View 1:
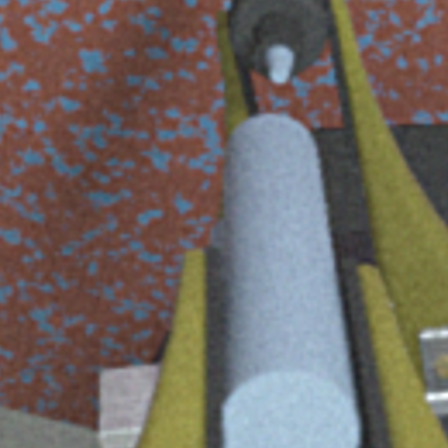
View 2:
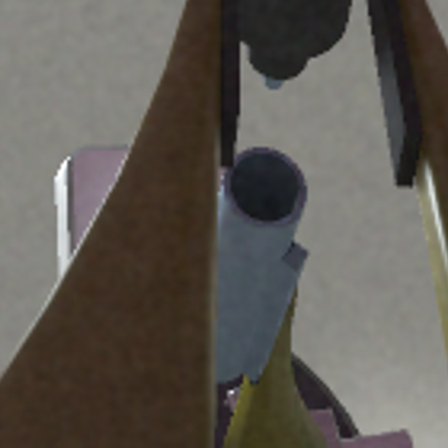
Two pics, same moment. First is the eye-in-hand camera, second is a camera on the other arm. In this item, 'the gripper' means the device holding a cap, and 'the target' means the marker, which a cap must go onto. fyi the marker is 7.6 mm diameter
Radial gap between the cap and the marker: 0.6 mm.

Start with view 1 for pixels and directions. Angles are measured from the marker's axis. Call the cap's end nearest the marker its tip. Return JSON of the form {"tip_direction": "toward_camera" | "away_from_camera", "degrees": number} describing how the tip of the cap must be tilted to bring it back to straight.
{"tip_direction": "toward_camera", "degrees": 7.8}
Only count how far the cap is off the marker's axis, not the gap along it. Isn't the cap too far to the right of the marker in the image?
No
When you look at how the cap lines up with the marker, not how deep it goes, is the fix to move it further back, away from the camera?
Yes
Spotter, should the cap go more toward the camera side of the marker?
No
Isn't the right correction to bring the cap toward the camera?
No
